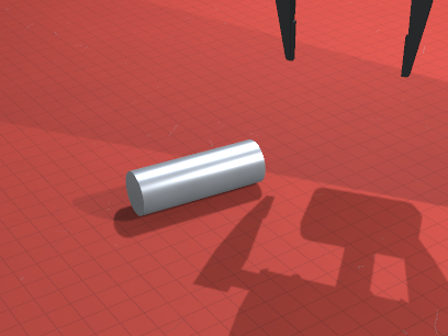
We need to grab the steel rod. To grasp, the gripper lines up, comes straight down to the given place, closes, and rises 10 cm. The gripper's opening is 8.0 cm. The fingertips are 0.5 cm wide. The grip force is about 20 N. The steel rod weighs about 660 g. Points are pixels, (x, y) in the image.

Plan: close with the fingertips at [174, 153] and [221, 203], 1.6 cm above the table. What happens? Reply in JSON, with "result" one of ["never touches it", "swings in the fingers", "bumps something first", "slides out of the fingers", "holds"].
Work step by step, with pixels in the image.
Way in: clear.
The fingers overlap it by 1.7 cm from their tips.
Width at the pads: 3.2 cm
Once gripped, the pads press on it head-on.
Weight: about 660 g
Center of mass: [196, 176], 0.1 cm horizontally from the middle of where it's gripped
The pads can hold that.
Answer: {"result": "holds"}
